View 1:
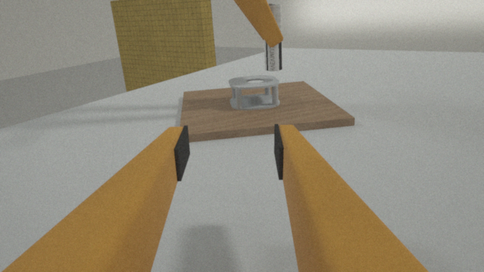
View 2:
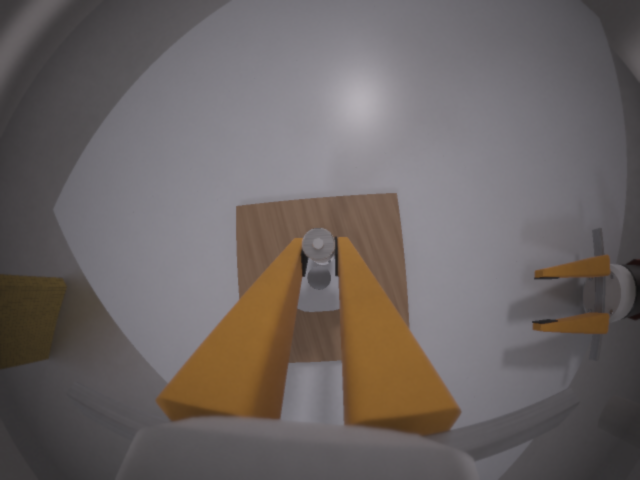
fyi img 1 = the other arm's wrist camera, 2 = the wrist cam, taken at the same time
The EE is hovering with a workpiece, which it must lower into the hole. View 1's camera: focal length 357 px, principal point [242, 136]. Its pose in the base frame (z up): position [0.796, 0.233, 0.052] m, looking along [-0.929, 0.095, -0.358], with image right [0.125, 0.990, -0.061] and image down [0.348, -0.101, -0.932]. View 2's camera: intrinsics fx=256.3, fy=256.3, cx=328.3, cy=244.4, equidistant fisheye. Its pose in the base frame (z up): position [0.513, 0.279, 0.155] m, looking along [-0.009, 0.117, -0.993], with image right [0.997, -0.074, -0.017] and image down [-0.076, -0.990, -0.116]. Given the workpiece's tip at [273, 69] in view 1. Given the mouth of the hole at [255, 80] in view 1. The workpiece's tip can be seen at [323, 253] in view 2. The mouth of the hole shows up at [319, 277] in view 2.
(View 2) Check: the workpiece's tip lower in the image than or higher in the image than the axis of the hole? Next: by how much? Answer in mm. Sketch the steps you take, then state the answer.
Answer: Leading end at [323, 253], hole at [319, 277]
Gap along the axis ≈ 8.7 mm
Pushed straight in, it lands at [323, 254]
Its miss has a component of 23.2 px up in the image
Scale that way ≈ 1.53 px/mm
Offset = 23.2 / 1.53 = 15.2 mm
Answer: 15.2 mm higher
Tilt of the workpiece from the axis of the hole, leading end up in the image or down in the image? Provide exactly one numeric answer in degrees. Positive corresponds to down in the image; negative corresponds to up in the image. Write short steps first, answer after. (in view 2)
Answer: Leading end at [323, 253]
50 mm back along its center line: [318, 244]
If it were straight, that would be at [318, 244]
The difference has a component of 0.0 px down in the image
At about 2.31 px/mm, that's 0.0 / 2.31 = 0.0 mm
Its rear end leans asin(0.0 / 50) = 0° that way
Answer: 0
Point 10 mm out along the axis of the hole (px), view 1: [254, 68]
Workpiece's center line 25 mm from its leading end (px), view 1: [272, 38]
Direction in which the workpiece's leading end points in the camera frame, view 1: [0.06, 0.93, 0.36]
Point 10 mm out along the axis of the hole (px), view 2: [318, 278]
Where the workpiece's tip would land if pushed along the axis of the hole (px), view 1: [274, 80]
